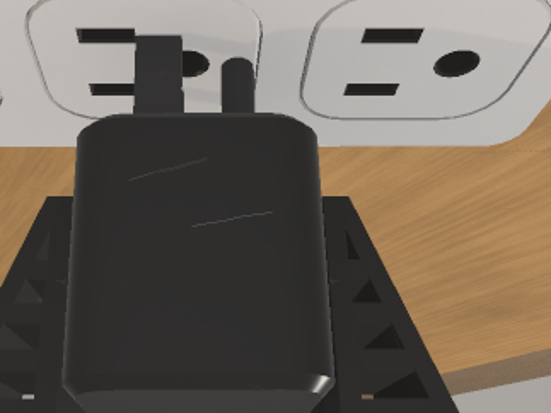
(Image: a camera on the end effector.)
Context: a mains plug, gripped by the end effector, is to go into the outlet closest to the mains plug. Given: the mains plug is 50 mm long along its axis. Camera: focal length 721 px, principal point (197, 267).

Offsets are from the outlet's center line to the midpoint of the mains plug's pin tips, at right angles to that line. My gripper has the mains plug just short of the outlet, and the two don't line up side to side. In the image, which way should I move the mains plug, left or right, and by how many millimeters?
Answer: Left, 7.2 mm
